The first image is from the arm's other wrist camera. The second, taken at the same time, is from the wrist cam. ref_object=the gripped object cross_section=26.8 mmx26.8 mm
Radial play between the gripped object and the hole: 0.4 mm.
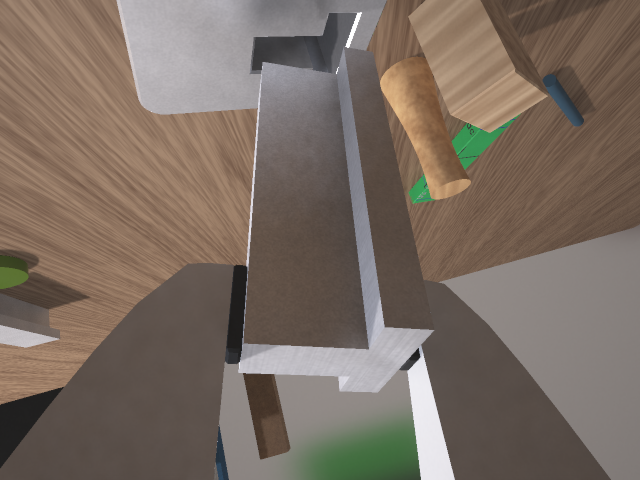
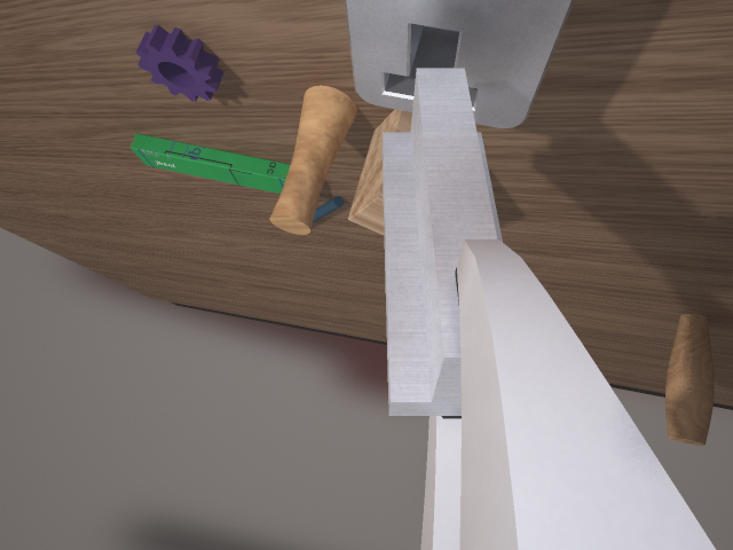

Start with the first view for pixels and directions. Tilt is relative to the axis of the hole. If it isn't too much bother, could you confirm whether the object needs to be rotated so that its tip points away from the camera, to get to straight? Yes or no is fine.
No
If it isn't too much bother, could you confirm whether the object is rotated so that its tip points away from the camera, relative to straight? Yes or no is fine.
Yes
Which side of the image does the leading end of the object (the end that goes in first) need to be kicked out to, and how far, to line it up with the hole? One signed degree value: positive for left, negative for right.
8°
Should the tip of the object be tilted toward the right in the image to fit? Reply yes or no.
no
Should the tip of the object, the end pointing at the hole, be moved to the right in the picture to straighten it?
No
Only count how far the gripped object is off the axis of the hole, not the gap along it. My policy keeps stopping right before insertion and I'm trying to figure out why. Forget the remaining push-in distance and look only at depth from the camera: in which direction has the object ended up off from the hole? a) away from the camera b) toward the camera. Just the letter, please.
b
